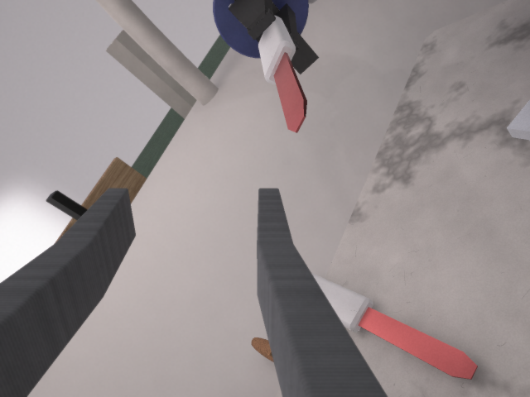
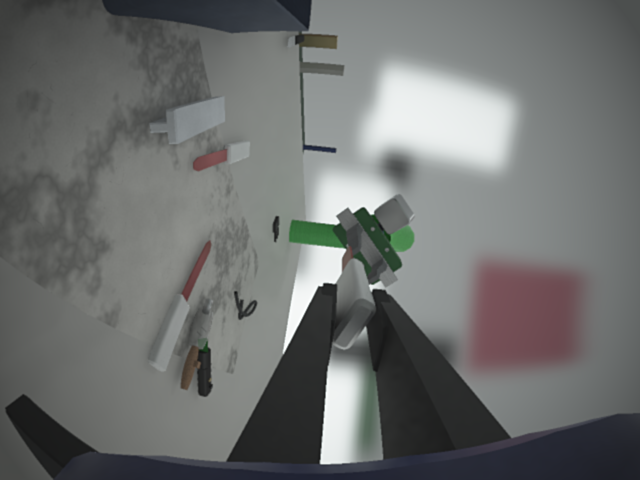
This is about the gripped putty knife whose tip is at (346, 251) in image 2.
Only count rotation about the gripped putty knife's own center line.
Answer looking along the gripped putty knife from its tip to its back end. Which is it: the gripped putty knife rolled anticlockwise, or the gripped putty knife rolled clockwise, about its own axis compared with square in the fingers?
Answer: anticlockwise
